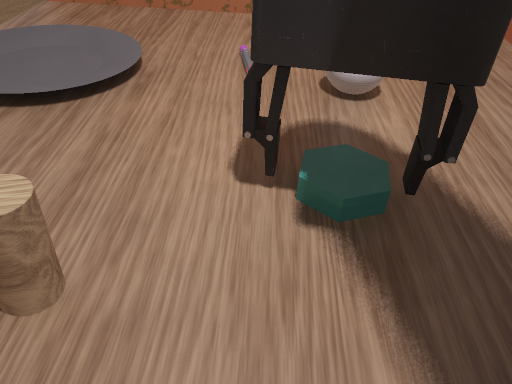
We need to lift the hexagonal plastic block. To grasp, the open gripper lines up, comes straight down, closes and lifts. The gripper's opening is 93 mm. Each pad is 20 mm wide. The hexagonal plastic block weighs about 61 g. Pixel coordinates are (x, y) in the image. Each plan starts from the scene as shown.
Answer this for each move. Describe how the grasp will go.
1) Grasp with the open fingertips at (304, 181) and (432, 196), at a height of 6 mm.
A finger hits the hexagonal plastic block on the way in.
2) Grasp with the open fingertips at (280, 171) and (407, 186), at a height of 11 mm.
It's held firmly, and lifts cleanly.
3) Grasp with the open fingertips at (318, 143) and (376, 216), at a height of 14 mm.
It's held firmly, and lifts cleanly.
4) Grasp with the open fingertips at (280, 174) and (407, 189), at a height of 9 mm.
It's held firmly, and lifts cleanly.
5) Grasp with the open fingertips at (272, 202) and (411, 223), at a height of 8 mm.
It slips out as the fingers close.
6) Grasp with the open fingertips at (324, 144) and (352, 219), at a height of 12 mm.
It's held firmly, and lifts cleanly.
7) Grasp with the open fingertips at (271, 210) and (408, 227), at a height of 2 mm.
It slips out as the fingers close.
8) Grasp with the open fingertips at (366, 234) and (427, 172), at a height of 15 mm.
A finger catches its edge, and pushes it aside.
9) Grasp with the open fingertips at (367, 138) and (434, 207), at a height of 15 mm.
A finger catches its edge, and pushes it aside.
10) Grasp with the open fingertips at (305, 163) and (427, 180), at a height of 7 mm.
A finger hits the hexagonal plastic block on the way in.
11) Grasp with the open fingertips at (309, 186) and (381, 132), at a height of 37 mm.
The fingers miss it, and close on air.
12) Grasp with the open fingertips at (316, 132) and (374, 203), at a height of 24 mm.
The fingers miss it, and close on air.
